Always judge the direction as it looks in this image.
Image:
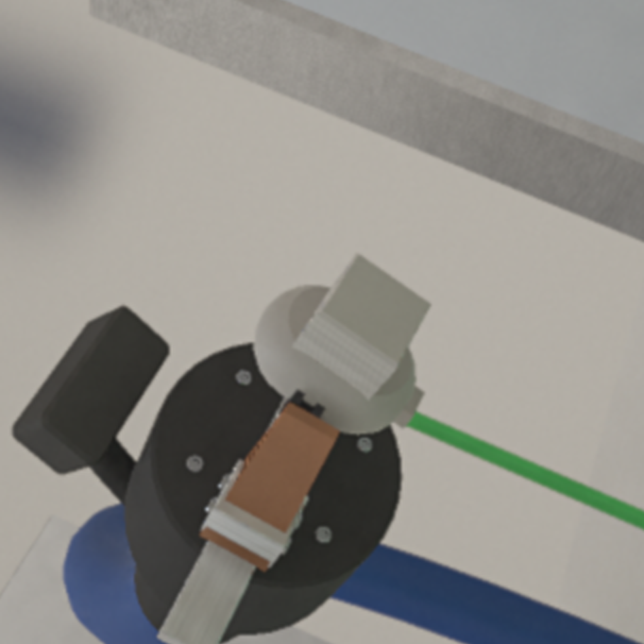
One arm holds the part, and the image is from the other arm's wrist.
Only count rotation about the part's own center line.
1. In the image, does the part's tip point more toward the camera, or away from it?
toward
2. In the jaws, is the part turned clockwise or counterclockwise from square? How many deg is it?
clockwise, 4.0°
